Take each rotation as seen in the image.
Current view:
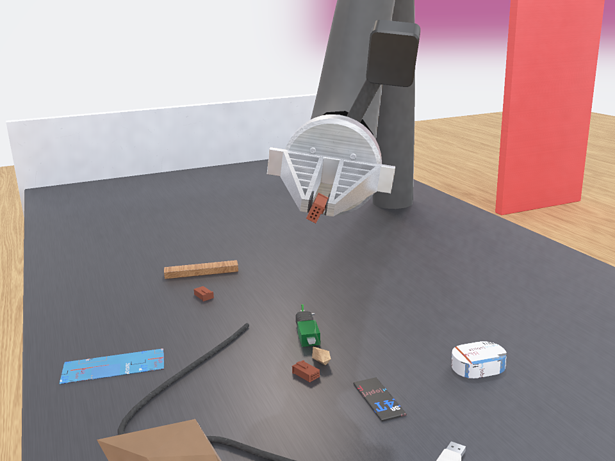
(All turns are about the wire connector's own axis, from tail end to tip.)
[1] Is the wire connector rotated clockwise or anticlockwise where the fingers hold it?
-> clockwise
